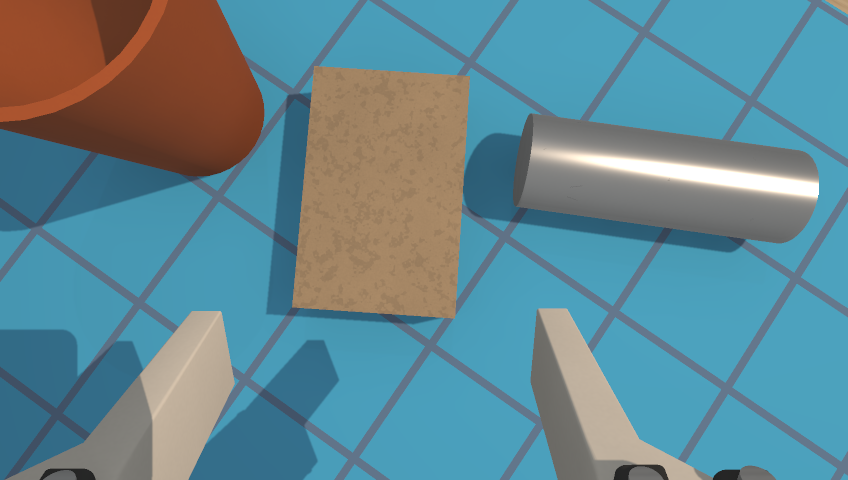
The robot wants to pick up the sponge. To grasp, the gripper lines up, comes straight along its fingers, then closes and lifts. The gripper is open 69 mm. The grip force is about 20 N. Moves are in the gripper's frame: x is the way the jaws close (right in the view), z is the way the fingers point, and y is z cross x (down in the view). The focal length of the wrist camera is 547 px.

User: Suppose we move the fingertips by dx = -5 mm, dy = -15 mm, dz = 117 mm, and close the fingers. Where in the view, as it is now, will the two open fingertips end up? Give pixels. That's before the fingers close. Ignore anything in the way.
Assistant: (303, 150) and (471, 149)

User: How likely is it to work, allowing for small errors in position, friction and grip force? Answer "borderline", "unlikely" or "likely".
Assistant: likely
